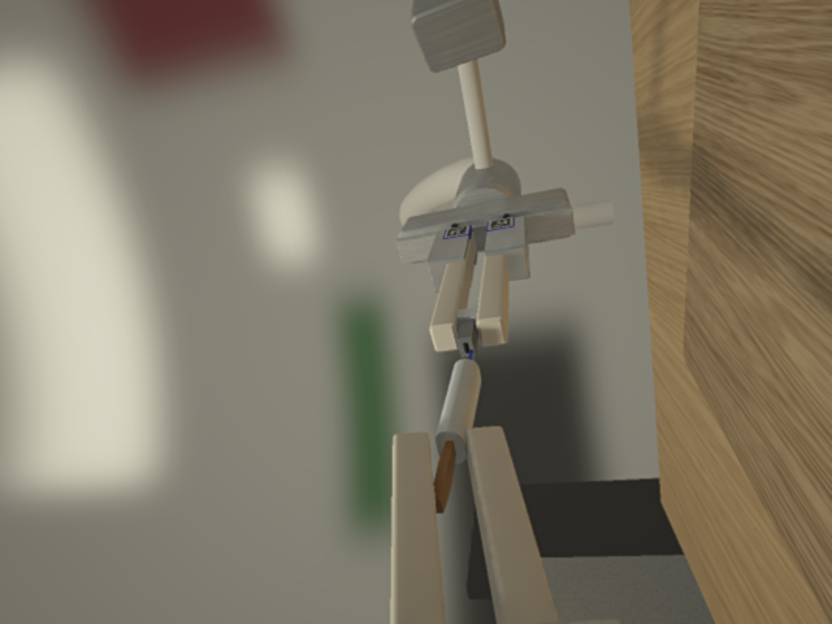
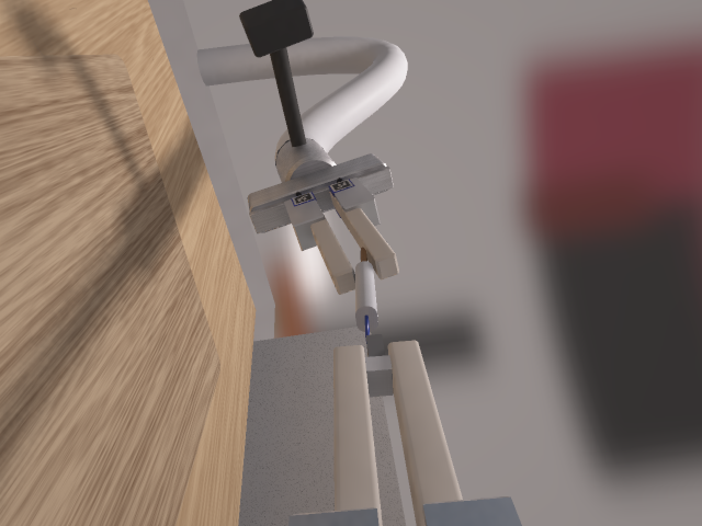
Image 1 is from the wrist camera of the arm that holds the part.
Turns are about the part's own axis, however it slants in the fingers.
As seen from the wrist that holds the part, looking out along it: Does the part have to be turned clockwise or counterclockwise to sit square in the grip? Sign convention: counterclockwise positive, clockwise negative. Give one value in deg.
-7.5
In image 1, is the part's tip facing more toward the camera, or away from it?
away
